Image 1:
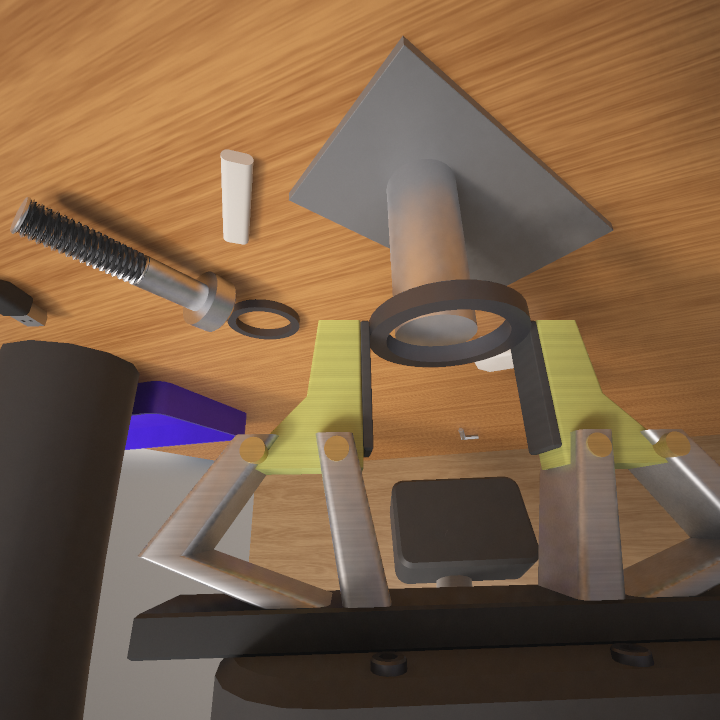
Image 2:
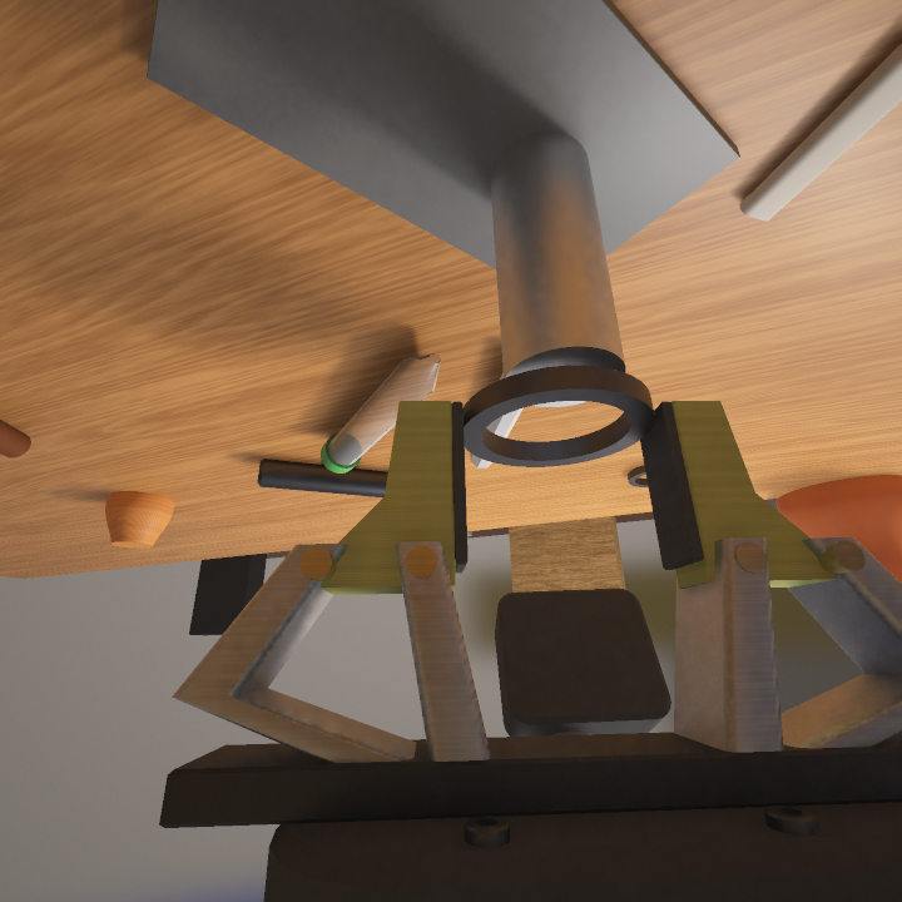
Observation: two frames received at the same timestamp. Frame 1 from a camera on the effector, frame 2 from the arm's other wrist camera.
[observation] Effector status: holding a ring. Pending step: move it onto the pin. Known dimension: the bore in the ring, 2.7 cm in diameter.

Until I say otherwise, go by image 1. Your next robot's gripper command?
Shift the ring 2.5 mm left and 9.3 mm away from the camera. Then guide it straight on.
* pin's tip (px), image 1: [435, 334]
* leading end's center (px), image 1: [445, 322]
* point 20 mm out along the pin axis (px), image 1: [443, 412]
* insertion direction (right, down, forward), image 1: [-0.02, -0.93, 0.37]
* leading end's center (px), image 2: [552, 413]
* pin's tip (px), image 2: [563, 380]
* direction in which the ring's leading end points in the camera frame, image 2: [-0.02, -0.93, 0.37]
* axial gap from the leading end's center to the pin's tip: 1.6 mm
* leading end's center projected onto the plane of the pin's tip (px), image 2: [551, 406]
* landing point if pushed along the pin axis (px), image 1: [444, 315]

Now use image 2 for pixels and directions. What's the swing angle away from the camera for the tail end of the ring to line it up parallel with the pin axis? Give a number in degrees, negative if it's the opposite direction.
0
